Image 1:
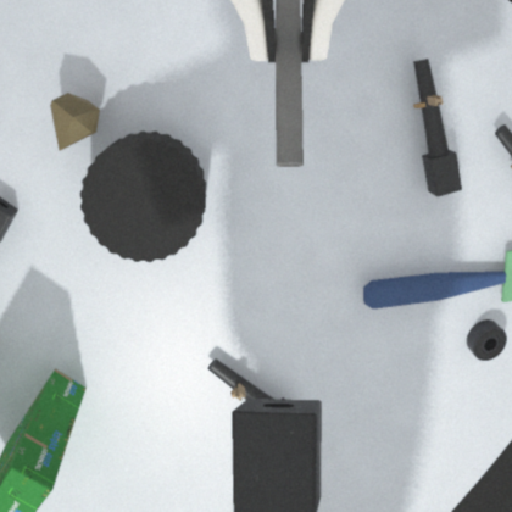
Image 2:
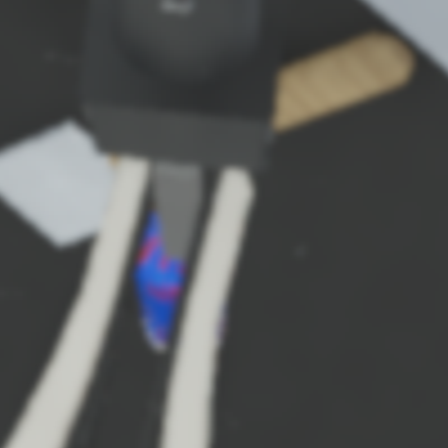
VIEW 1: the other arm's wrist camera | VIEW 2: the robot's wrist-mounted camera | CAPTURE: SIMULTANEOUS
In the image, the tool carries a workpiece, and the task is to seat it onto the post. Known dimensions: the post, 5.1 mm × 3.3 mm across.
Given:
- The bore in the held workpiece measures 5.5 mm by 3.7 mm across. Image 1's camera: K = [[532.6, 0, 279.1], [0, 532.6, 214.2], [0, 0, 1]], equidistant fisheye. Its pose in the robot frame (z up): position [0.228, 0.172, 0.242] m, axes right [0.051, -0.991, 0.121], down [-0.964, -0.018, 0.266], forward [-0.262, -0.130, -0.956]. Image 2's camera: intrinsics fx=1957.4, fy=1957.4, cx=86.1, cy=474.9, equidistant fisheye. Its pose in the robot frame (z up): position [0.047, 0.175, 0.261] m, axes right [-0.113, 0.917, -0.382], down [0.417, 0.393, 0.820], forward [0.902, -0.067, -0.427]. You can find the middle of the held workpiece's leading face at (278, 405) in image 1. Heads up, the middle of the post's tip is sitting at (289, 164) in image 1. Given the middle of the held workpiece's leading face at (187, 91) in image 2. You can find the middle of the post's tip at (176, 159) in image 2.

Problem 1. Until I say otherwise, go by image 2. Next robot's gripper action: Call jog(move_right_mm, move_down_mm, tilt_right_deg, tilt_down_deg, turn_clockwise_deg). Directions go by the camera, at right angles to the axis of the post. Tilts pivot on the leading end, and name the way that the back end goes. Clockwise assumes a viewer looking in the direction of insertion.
jog(-1.3, -3.2, 0, 0, 8)
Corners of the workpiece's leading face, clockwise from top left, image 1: (230, 410), (246, 397), (322, 399), (315, 413)
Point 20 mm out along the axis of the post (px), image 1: (290, 273)
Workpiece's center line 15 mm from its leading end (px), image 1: (278, 485)
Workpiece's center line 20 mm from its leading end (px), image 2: (185, 25)
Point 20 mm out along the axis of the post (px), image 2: (173, 116)
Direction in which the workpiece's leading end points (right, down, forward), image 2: [0.06, 0.04, 1.00]
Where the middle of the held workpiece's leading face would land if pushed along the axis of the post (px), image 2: (189, 189)
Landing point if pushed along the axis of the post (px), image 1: (277, 160)
